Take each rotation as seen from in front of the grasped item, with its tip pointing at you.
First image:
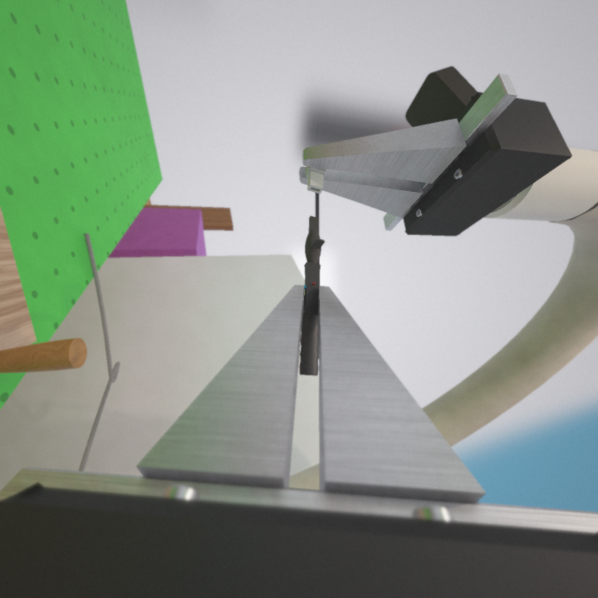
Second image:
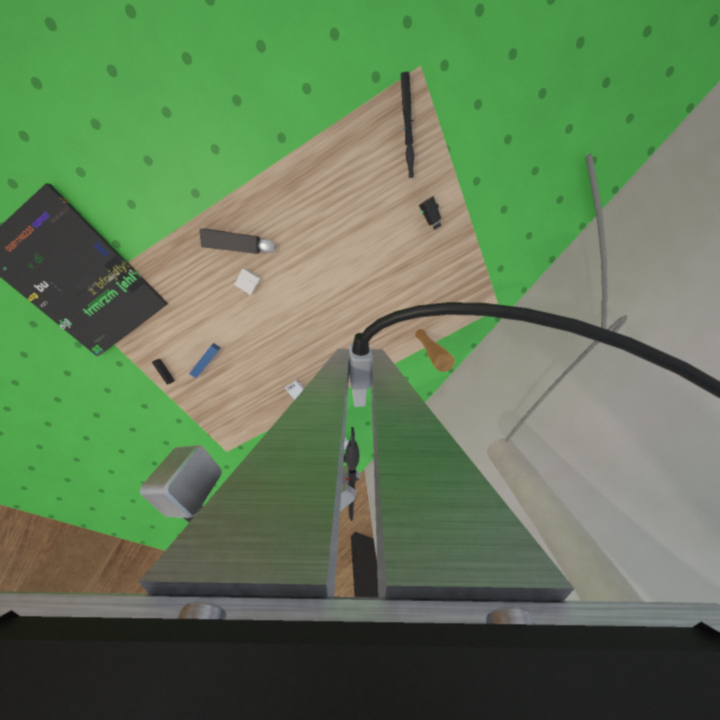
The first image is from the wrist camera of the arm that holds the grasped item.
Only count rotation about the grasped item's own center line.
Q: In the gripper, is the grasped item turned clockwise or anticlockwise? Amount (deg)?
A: anticlockwise, 19.2°
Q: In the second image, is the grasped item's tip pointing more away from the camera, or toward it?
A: toward
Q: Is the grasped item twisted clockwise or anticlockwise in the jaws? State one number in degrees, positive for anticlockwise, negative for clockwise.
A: 19.2
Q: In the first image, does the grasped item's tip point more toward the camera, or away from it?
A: away
